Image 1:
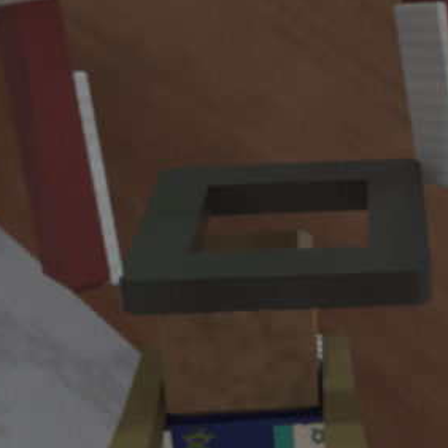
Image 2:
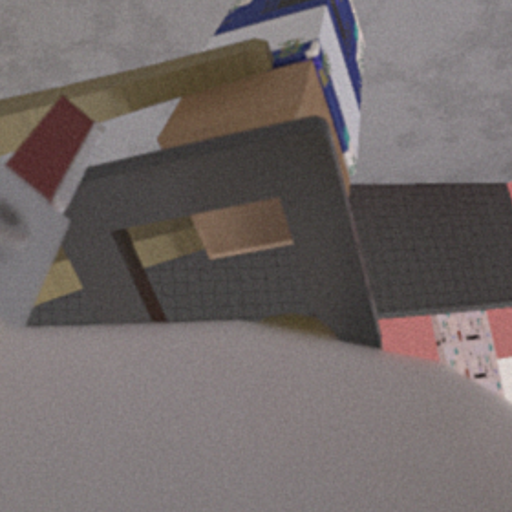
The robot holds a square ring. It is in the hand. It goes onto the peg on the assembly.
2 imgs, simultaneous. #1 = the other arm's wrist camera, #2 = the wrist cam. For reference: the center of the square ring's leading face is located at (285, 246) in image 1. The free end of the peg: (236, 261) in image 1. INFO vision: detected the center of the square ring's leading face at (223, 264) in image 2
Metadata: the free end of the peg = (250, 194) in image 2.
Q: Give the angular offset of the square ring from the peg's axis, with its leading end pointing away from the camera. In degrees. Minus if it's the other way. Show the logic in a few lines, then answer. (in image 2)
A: Leading end at (223, 264)
10 mm back along its center line: (213, 309)
If it were straight, that would be at (208, 310)
The difference has a component of 2.4 px towards the camera
At about 5.59 px/mm, that's 2.4 / 5.59 = 0.4 mm
Its rear end leans asin(0.4 / 10) = 2° that way, so its leading end points away from the camera
Answer: 2
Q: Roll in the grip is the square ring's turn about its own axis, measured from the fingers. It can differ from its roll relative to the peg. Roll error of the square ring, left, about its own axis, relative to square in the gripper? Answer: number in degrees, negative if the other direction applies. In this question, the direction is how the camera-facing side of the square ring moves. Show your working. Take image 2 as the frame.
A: Across its leading end, its midline runs from (100, 285) to (359, 239)
Square in the fingers, that would run from (140, 332) to (322, 181)
So it's rolled about 31° right
Answer: -31
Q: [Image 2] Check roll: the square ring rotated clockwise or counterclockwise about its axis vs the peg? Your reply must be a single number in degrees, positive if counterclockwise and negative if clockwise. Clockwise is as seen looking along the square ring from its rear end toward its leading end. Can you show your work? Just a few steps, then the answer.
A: Across its leading end, its midline runs from (100, 285) to (359, 239)
Matched to the peg, that would run from (103, 290) to (357, 234)
So it's rolled about 3° clockwise
Answer: -3
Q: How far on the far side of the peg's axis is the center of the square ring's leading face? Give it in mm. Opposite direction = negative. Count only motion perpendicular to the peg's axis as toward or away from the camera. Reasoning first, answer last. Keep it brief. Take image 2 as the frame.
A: Image 2: leading end at (223, 264), peg at (250, 194)
Image 1: leading end at (285, 246), peg at (236, 261)
Let g be the gap along the axis, d the offset away from image 2's camera, and s the offset to the right in image 2
s ≈ -0.6 mm
In image 2 it looks 10.6 mm out along the axis: 0.55 g + 0.84 d = 10.6
In image 1 it looks 1.5 mm out along the axis: 0.88 g - 0.3 d + 0.37 s = 1.5
Solving: g = 5.1 mm, d = 9.3 mm
Answer: 9.3
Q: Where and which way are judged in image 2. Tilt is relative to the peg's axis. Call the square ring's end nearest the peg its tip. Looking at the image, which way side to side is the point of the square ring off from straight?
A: Left
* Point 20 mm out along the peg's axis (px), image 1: (225, 133)
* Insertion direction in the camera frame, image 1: [0.05, 0.92, 0.39]
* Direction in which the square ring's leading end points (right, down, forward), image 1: [0.05, 0.94, 0.32]
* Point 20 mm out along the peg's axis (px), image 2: (222, 284)
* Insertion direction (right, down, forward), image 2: [0.18, -0.51, 0.84]
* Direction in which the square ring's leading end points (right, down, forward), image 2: [0.11, -0.49, 0.86]
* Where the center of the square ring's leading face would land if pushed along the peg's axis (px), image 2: (230, 243)
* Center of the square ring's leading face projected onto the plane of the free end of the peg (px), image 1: (287, 278)
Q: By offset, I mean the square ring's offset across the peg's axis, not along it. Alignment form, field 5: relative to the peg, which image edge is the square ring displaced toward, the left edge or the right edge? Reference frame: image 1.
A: Right edge
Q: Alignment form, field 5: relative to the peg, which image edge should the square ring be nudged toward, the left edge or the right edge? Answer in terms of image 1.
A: Left edge
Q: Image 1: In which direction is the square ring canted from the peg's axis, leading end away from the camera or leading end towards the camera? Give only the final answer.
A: Towards
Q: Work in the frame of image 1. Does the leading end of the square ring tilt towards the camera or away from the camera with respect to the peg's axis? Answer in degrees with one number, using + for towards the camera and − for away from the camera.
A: 4
